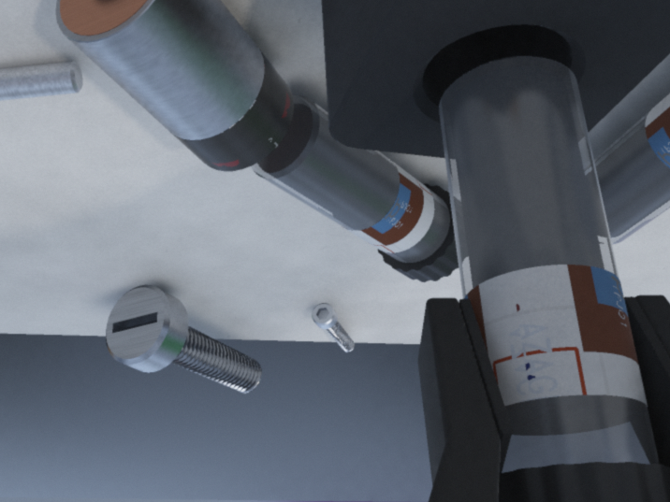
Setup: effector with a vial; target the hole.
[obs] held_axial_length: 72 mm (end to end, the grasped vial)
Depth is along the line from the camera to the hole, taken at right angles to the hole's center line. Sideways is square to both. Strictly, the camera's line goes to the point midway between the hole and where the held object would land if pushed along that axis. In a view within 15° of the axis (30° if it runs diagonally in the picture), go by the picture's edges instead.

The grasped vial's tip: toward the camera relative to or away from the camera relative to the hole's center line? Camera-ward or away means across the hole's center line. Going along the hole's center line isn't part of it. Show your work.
Tip at x=505, y=94, hole at x=497, y=81
Gap along the axis ≈ 3.5 mm
Pushed straight in, it lands at x=502, y=77
Its miss has a component of 2.7 px toward the camera
Scale that way ≈ 3.59 px/mm
Offset = 2.7 / 3.59 = 0.8 mm
Answer: toward

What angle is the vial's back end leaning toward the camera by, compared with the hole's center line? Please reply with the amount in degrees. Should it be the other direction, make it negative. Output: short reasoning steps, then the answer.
If it were straight, the vial would be seen about 55° from end-on
It's seen about 55° from end-on
Its back end leans 55 - 55 = 0°
Answer: 0

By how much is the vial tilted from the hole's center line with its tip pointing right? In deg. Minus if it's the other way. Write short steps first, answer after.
Tip at x=505, y=94
50 mm back along its center line: x=556, y=394
If it were straight, that would be at x=556, y=394
The difference has a component of 0.1 px right
At about 7.8 px/mm, that's 0.1 / 7.8 = 0.0 mm
Its back end leans asin(0.0 / 50) = 0° that way
Answer: 0

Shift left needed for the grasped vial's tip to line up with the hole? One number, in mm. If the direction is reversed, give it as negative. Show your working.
Tip at x=505, y=94, hole at x=497, y=81
Gap along the axis ≈ 3.5 mm
Pushed straight in, it lands at x=502, y=77
Its miss has a component of 6.3 px right
Scale that way ≈ 6.46 px/mm
Offset = 6.3 / 6.46 = 1.0 mm
Answer: 1.0

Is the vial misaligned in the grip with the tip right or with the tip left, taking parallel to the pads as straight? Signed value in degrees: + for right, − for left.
0
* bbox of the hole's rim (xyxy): [423, 32, 573, 123]
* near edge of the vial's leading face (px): x=500, y=58
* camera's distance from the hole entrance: 14.6 cm
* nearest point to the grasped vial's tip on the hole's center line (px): x=499, y=98
